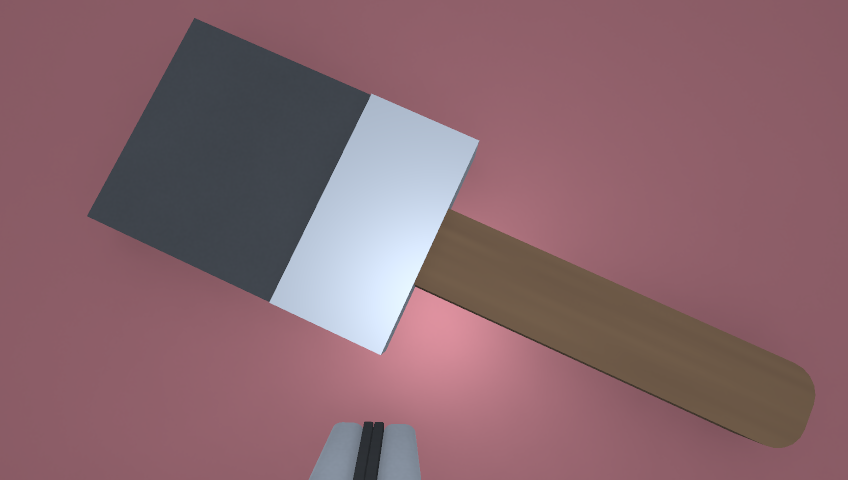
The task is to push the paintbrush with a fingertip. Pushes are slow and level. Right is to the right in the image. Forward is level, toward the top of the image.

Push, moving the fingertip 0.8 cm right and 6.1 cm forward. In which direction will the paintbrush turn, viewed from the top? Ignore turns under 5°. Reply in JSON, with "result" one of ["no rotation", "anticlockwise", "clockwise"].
{"result": "no rotation"}

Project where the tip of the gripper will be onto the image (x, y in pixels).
[414, 170]
